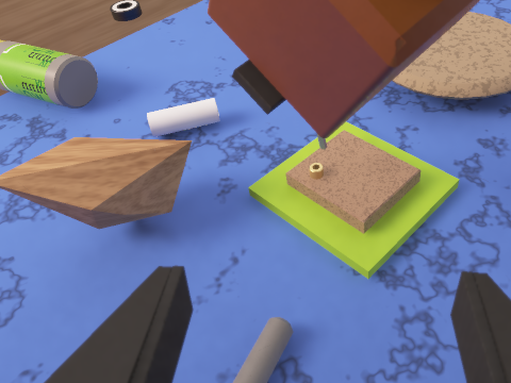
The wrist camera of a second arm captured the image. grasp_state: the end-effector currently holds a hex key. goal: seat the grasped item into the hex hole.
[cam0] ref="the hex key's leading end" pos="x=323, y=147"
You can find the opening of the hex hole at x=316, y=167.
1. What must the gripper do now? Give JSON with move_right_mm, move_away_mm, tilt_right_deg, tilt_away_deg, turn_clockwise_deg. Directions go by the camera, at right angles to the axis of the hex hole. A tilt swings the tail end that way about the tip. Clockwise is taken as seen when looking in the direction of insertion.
{"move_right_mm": -4.9, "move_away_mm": 0.3, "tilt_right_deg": 7, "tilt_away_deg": 3, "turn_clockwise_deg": 12}
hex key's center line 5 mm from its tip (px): x=322, y=140
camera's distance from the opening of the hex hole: 26.7 cm
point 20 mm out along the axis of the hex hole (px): x=313, y=138
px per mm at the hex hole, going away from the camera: 1.2
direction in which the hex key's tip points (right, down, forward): [0.16, 0.67, 0.72]
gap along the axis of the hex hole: 13.8 mm
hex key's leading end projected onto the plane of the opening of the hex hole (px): x=325, y=166
